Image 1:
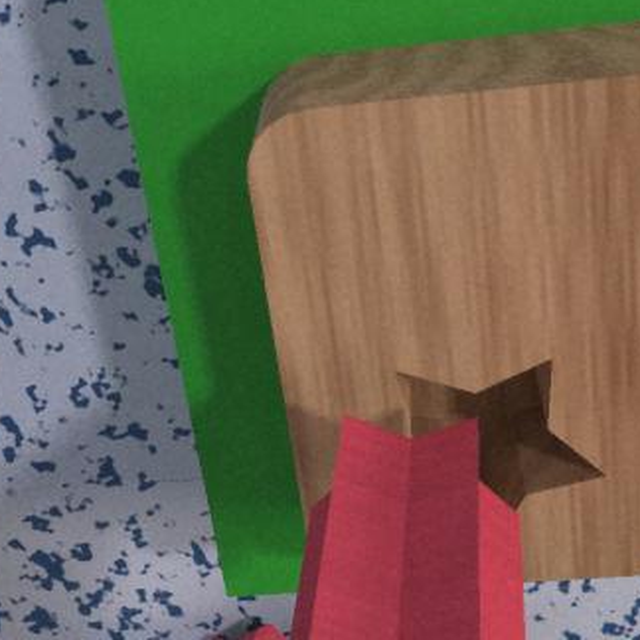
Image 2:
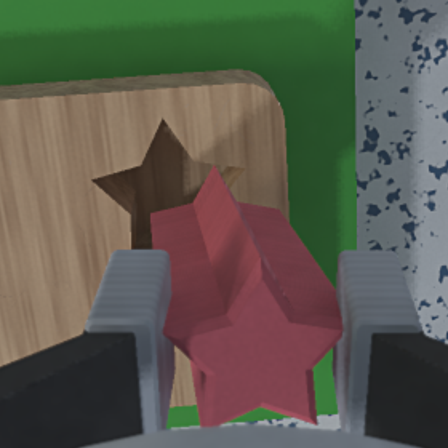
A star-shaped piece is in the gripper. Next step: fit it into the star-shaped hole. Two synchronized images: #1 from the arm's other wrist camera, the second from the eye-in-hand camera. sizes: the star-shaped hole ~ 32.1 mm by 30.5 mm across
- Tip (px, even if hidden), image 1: x=413, y=479
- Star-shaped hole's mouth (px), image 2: x=171, y=198
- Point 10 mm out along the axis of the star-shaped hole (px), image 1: x=487, y=502
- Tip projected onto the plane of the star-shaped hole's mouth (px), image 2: x=213, y=215
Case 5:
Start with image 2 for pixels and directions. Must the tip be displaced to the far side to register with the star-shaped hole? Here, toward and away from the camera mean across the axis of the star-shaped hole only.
No
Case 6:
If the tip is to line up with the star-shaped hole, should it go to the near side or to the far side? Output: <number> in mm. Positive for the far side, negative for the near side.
-3.5
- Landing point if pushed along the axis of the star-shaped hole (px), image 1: x=411, y=429
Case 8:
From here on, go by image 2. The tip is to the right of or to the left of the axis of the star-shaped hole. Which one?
Right
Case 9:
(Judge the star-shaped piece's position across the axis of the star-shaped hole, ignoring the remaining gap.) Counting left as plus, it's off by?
-9.1 mm
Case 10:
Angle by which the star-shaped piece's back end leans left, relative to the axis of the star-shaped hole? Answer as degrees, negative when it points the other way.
-4
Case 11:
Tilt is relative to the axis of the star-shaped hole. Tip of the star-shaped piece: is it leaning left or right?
Left.
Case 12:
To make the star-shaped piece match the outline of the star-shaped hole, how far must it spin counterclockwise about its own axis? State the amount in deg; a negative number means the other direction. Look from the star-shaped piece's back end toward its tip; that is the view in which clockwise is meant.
4
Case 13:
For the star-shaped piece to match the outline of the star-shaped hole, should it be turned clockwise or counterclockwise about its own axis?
Counterclockwise
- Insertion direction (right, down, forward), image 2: [-0.07, -0.40, 0.91]
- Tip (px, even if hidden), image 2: x=214, y=230
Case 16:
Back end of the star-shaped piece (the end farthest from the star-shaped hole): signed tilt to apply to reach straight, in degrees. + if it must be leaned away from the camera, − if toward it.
3°
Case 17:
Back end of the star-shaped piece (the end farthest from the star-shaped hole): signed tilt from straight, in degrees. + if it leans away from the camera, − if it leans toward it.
-3°
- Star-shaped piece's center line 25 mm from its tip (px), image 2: x=228, y=267
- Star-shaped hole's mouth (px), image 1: x=480, y=452
